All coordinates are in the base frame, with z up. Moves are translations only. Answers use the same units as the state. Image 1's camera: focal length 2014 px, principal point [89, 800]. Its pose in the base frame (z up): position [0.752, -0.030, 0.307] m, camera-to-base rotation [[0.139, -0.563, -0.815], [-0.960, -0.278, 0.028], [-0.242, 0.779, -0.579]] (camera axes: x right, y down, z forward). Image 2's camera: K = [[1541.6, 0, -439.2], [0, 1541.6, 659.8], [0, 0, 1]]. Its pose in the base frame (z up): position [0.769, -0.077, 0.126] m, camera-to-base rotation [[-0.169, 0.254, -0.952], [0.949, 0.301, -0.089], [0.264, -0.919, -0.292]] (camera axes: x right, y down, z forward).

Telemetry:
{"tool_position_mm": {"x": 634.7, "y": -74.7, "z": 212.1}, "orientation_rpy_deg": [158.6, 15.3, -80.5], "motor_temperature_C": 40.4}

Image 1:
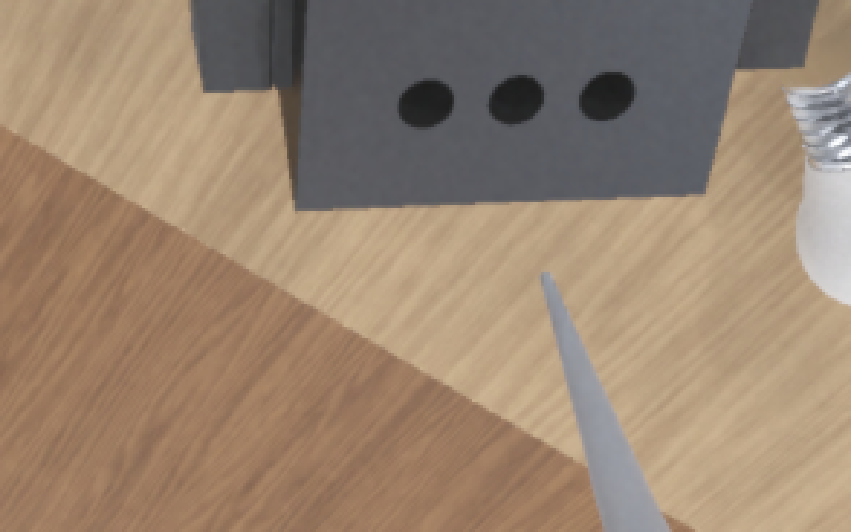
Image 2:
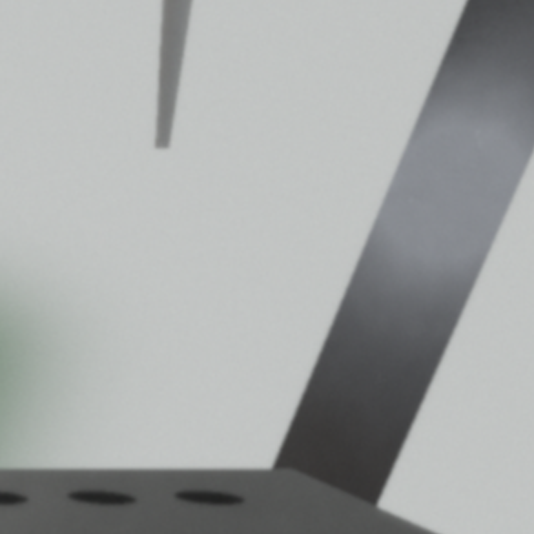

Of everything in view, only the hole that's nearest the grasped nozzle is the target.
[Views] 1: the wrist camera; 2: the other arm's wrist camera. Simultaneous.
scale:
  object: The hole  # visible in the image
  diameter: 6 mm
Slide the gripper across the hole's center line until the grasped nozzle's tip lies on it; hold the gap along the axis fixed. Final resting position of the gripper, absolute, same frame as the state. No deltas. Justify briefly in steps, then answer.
Now at {"x": 634.7, "y": -74.7, "z": 212.1}
Move by {"x": 0.3, "y": -1.7, "z": -0.5}
x: 634.7 + 0.3 = 635.0
y: -74.7 - 1.7 = -76.4
z: 212.1 - 0.5 = 211.6
Final answer: {"x": 635.0, "y": -76.4, "z": 211.6}
